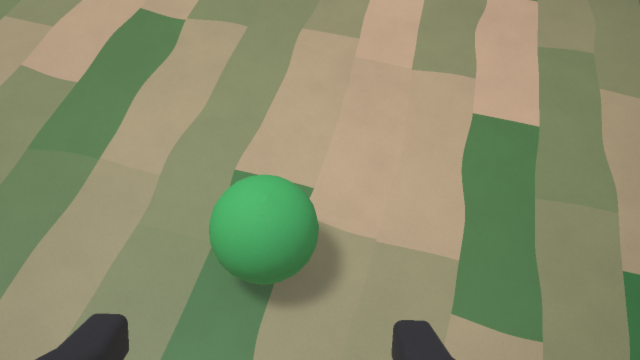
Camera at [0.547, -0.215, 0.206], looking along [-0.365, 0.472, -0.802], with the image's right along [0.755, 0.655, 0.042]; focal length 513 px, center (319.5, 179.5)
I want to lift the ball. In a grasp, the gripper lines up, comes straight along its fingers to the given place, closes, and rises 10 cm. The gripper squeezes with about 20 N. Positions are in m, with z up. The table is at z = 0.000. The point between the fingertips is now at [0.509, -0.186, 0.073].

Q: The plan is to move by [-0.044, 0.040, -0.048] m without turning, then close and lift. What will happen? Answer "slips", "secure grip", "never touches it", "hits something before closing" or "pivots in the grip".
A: secure grip

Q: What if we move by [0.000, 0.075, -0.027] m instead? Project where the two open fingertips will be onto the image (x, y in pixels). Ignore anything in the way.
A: [314, 214] and [497, 219]

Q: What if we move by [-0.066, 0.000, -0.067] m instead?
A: [70, 287] and [238, 291]

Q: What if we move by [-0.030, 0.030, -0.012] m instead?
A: [157, 222] and [366, 227]

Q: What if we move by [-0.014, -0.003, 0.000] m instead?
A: [87, 309] and [344, 315]
